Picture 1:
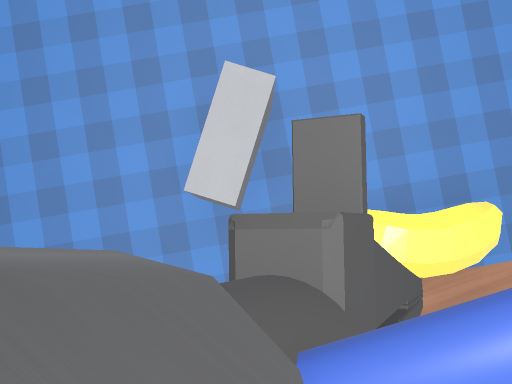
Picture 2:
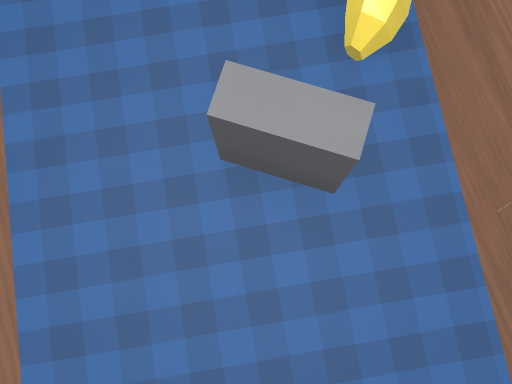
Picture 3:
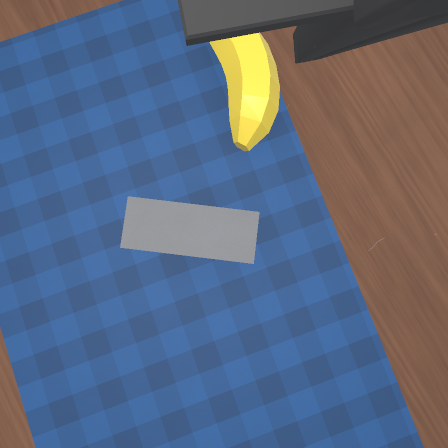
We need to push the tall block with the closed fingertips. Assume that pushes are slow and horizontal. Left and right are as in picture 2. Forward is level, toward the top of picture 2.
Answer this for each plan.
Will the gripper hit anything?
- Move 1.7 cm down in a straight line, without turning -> No
